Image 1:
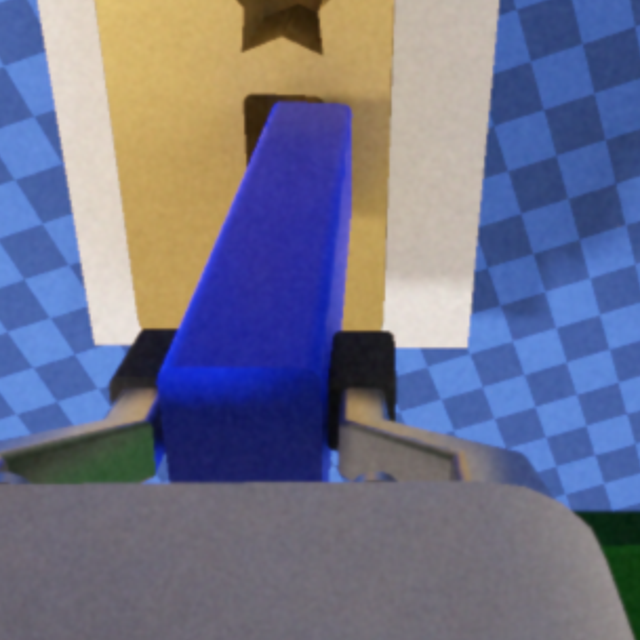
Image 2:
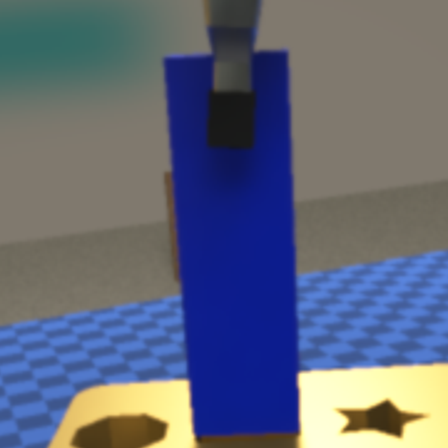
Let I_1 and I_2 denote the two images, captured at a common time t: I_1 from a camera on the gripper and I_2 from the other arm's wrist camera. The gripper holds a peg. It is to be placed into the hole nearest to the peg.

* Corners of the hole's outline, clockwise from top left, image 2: [197, 416], [300, 410], [303, 437], [192, 443]
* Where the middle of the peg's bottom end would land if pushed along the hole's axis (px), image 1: [314, 157]
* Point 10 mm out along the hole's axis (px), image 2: [246, 397]
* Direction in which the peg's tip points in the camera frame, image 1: [-0.06, -0.42, 0.90]
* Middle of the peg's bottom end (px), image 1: [313, 164]
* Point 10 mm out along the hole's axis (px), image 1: [281, 171]
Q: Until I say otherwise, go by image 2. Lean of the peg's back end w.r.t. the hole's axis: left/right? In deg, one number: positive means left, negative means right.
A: -1
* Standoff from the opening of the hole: 5.4 mm
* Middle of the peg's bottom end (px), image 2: [247, 420]
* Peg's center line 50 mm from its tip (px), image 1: [293, 254]
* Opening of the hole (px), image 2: [248, 426]
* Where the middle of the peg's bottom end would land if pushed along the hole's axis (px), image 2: [248, 436]
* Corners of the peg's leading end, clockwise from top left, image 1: [272, 101], [352, 104], [351, 223], [276, 221]
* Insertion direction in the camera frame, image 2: [0.08, 0.95, 0.31]
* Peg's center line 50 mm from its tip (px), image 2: [238, 267]
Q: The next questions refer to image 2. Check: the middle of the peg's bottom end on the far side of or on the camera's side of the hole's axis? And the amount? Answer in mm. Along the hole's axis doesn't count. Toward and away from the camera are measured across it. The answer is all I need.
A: Camera's side, 7.8 mm
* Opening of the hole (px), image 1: [285, 156]
